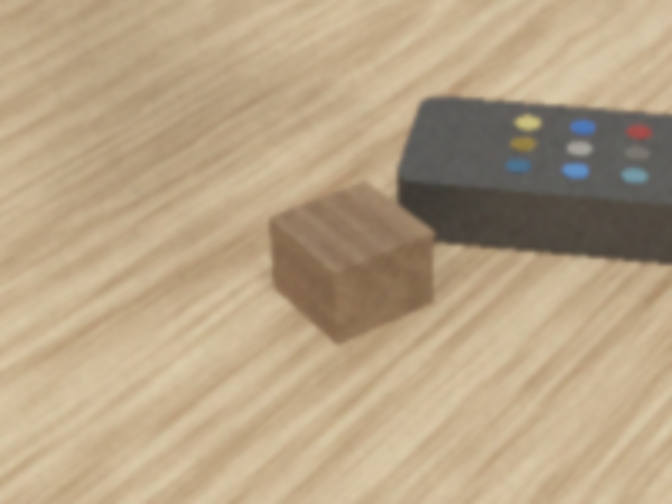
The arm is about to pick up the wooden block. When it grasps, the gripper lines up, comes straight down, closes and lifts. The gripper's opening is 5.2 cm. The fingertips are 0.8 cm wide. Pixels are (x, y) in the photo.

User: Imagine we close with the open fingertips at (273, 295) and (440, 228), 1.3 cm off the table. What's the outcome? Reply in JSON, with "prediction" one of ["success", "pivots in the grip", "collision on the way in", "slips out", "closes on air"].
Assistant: {"prediction": "success"}
